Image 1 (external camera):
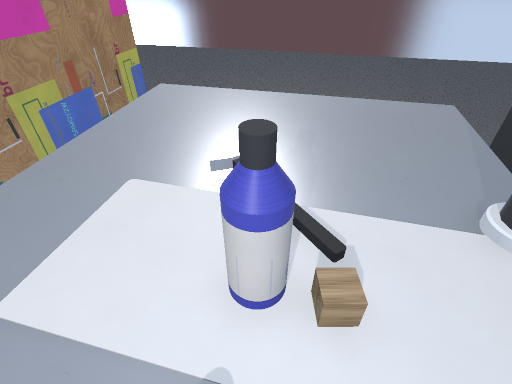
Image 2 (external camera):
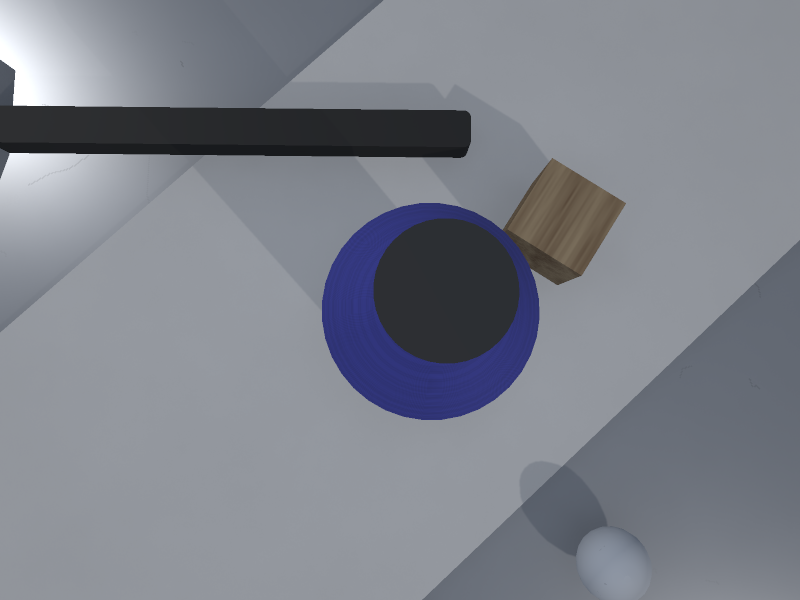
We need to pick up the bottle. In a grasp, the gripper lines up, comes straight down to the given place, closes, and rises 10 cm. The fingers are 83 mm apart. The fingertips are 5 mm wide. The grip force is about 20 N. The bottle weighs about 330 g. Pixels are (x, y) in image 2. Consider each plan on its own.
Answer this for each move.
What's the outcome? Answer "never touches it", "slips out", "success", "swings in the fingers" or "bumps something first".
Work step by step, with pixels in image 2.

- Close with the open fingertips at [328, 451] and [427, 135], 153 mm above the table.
Way in: clear.
The fingers overlap it by 33 mm from their tips.
They meet a corner or a slope.
That's too steep for friction to hold.
Answer: slips out

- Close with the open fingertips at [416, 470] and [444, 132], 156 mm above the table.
Way in: clear.
The fingers overlap it by 29 mm from their tips.
Width at the pads: 27 mm
Once gripped, the pads press on it head-on.
Weight: about 330 g
Center of mass: [423, 319], 2 mm horizontally from the middle of where it's gripped
The pads can hold that.
Answer: success

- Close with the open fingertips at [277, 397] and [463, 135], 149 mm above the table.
Way in: clear.
The fingers overlap it by 2 mm from their tips.
They meet a corner or a slope.
That's too steep for friction to hold.
Answer: slips out

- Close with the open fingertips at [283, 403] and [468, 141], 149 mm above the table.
Way in: clear.
The fingers overlap it by 6 mm from their tips.
They meet a corner or a slope.
That's too steep for friction to hold.
Answer: slips out

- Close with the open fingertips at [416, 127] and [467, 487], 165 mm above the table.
Way in: clear.
The fingers overlap it by 21 mm from their tips.
Width at the pads: 27 mm
Once gripped, the pads press on it head-on.
Weight: about 330 g
Center of mass: [423, 319], 2 mm horizontally from the middle of where it's gripped
The pads can hold that.
Answer: success

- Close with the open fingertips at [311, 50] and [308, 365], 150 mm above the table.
Way in: clear.
Between the pads: nothing. They close 12 mm to the side of it.
Answer: never touches it

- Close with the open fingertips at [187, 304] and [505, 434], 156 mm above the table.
Way in: clear.
Between the pads: nothing. They close 7 mm to the side of it.
Answer: never touches it
